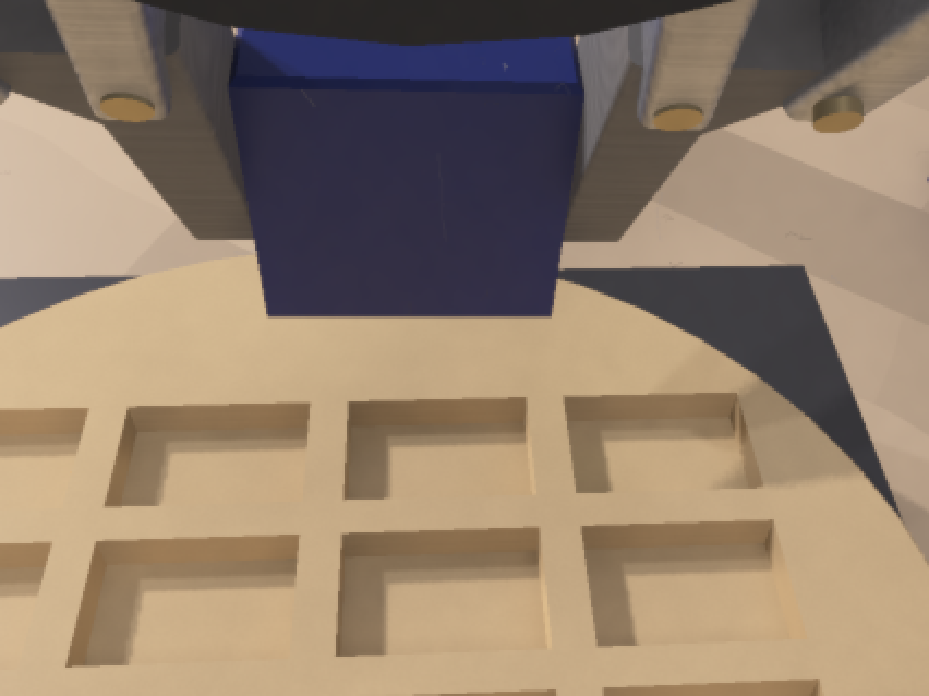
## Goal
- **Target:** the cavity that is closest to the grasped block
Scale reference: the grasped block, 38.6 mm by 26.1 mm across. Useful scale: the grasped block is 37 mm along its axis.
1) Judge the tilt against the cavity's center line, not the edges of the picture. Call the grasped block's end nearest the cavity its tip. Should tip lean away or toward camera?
toward
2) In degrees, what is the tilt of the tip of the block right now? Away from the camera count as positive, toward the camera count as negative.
+5°
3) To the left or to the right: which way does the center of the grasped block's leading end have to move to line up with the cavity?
right
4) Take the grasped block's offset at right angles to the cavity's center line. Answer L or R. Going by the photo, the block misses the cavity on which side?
L
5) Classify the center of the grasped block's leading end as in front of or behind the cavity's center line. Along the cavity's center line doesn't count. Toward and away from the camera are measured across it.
behind
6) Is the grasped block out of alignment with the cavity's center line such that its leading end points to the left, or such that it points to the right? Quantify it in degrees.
2° left
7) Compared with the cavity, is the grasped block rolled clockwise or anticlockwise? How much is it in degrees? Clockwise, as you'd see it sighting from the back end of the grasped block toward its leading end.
0°
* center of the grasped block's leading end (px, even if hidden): (410, 254)
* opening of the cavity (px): (442, 588)
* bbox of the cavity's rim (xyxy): [335, 526, 552, 656]
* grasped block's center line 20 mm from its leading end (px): (409, 140)
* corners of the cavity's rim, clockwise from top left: (341, 533), (539, 526), (552, 648), (335, 656)
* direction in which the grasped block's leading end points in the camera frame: [-0.06, 0.59, 0.81]
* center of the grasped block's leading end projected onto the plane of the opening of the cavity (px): (425, 571)
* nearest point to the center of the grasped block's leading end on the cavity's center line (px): (434, 273)
